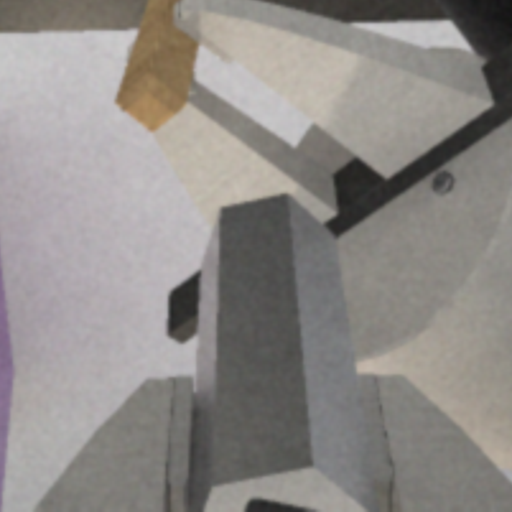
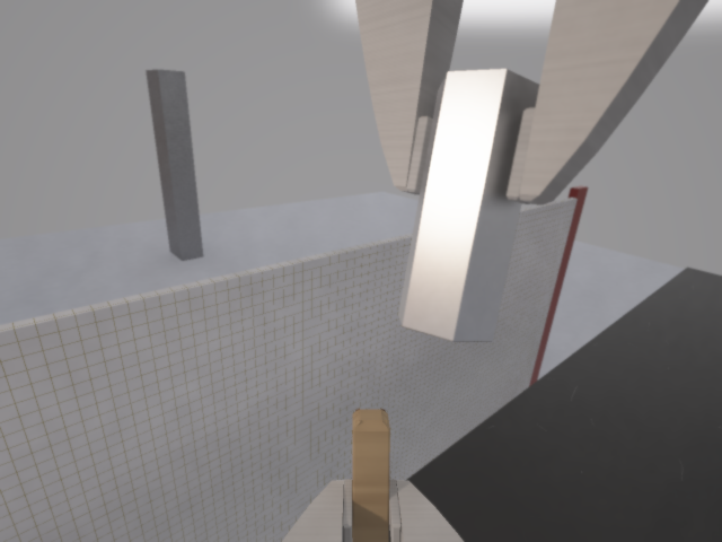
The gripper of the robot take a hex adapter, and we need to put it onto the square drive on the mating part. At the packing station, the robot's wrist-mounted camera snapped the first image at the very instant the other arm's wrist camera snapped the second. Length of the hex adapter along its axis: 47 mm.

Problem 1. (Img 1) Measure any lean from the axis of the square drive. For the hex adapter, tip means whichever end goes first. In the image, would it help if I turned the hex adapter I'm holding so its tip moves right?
Yes

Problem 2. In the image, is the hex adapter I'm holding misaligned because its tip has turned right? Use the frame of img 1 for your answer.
No

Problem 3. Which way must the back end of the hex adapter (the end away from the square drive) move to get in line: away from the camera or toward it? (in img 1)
Away from the camera

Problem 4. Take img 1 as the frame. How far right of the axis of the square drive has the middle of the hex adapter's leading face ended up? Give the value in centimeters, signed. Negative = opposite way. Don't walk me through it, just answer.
2.27

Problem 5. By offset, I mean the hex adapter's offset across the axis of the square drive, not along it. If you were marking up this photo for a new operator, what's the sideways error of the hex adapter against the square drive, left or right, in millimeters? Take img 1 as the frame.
Right, 22.7 mm

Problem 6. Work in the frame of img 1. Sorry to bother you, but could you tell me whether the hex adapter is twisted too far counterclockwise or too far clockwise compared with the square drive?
Counterclockwise

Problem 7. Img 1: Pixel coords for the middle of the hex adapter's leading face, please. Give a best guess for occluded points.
[267, 248]

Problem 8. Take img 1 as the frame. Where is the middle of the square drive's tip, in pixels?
[148, 109]

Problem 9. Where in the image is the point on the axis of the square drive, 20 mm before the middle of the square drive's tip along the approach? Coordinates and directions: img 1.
[126, 187]

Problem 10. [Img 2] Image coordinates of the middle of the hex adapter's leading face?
[442, 328]

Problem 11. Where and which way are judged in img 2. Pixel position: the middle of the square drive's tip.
[370, 414]

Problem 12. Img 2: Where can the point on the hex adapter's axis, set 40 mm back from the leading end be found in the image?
[481, 126]

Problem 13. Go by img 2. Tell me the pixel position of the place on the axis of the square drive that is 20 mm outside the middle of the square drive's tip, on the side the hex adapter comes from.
[371, 340]

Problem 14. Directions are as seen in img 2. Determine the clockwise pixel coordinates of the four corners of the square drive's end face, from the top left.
[355, 407], [384, 407], [386, 422], [355, 422]

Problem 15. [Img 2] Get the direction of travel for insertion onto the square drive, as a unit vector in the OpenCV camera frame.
[0.00, 0.98, 0.17]

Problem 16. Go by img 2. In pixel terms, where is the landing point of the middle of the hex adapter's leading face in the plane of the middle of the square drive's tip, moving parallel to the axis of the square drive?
[437, 455]

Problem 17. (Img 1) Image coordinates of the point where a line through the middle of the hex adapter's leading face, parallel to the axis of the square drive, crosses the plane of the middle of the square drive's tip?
[276, 128]
